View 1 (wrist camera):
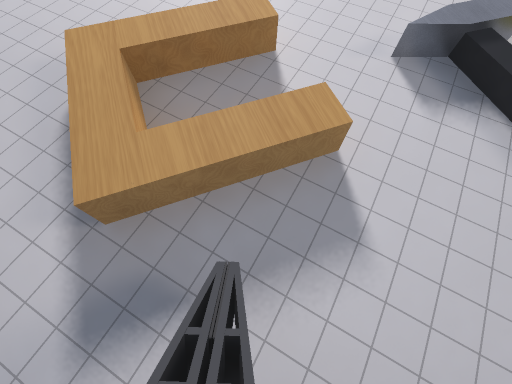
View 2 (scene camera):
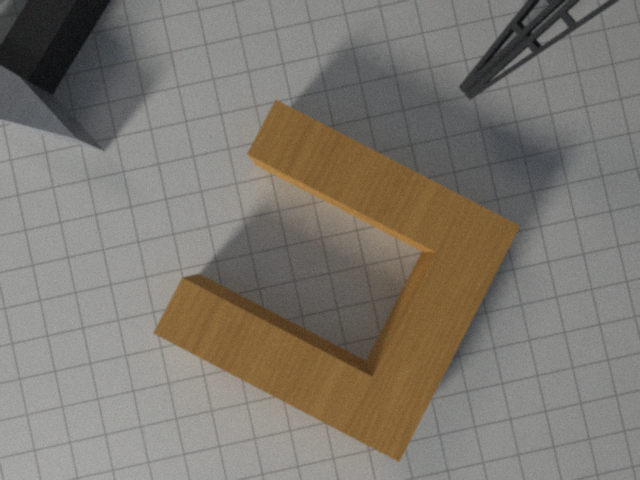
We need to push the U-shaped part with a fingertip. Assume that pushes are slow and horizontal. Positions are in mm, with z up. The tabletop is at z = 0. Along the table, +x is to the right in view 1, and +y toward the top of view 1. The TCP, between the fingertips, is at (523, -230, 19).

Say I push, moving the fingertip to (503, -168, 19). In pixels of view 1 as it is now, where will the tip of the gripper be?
(191, 145)

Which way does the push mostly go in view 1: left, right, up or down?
up

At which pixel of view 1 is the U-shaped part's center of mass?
(180, 92)

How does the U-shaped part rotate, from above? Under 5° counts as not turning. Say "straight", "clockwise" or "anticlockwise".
straight

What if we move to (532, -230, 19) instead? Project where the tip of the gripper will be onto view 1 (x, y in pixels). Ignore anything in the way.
(250, 280)

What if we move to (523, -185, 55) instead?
(224, 118)

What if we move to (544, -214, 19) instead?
(282, 239)
